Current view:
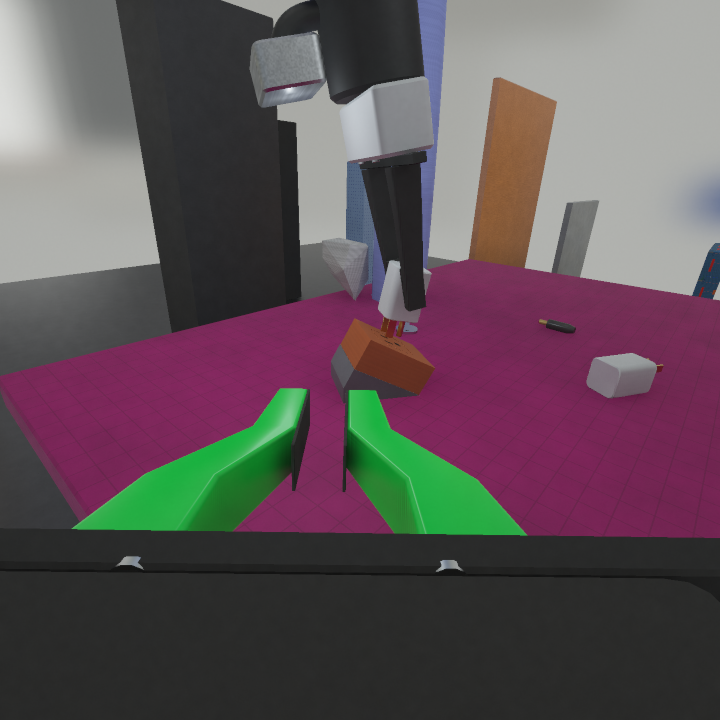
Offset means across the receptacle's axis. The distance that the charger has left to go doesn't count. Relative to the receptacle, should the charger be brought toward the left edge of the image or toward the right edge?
It should be brought toward the right edge.
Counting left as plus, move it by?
-2 mm
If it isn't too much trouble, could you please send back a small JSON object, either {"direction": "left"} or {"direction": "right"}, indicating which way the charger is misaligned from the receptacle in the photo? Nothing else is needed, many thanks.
{"direction": "left"}
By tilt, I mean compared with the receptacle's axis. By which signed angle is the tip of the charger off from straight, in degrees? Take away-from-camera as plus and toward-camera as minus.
+9°
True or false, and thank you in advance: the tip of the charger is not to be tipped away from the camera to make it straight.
True
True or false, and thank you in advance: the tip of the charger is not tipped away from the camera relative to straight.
False
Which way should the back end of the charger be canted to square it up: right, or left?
It should be canted right.
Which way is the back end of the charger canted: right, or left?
It's canted left.
